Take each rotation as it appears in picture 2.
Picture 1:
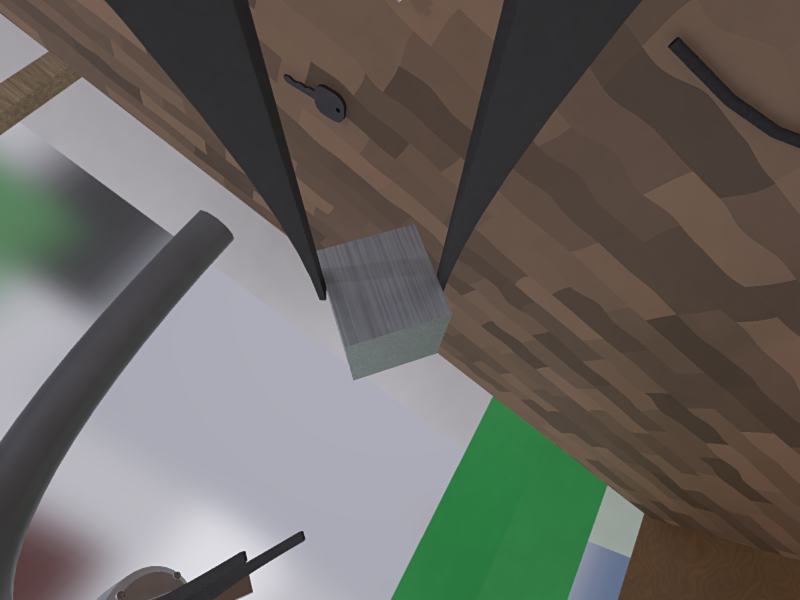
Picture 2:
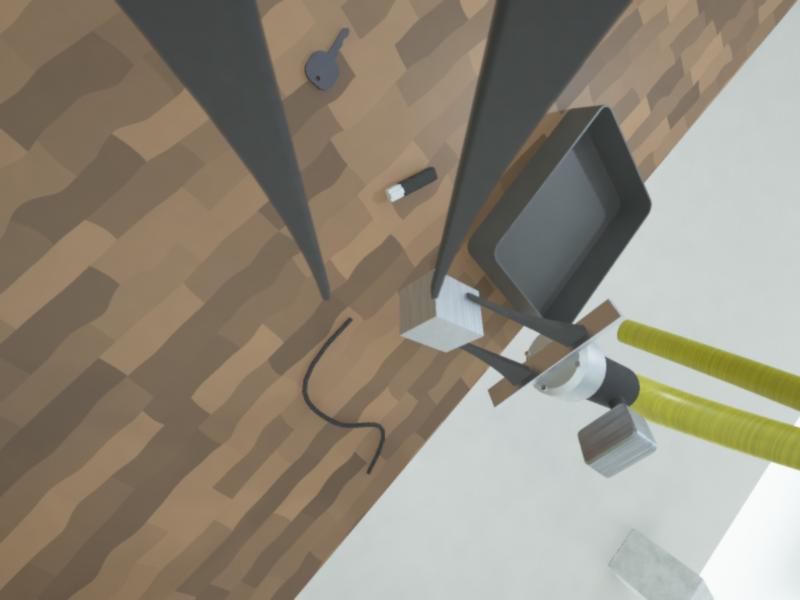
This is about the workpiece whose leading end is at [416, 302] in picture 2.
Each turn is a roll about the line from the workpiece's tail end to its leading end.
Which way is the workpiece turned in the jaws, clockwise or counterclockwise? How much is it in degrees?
Clockwise, 17.3°
